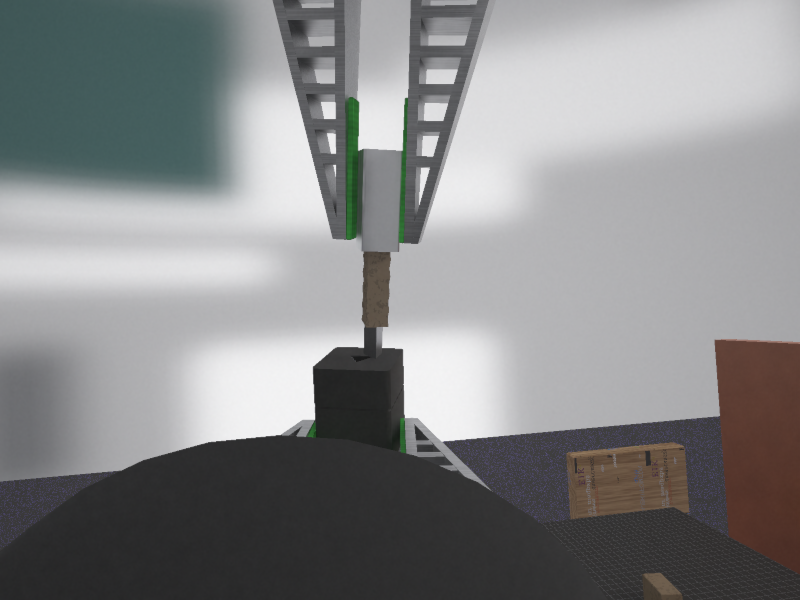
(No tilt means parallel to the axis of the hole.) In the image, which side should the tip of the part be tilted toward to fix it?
Right

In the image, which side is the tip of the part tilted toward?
Left

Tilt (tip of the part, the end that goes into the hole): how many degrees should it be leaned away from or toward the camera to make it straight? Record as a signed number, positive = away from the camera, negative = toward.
-3°

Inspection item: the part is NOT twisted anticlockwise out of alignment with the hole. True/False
False

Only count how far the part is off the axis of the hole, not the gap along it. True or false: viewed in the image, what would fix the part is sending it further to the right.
False

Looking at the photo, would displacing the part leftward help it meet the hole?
Yes
